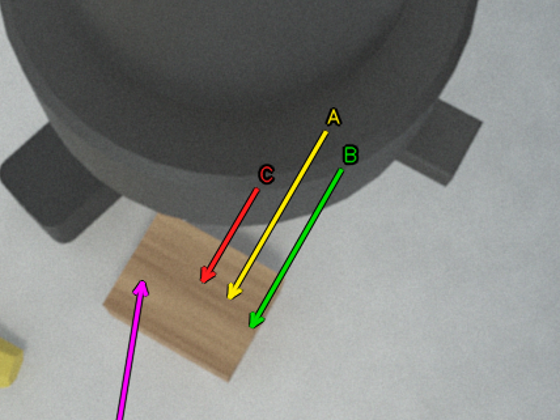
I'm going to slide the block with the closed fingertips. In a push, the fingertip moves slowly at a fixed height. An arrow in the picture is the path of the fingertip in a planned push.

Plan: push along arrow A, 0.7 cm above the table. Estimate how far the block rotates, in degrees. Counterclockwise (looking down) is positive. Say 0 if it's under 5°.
-28
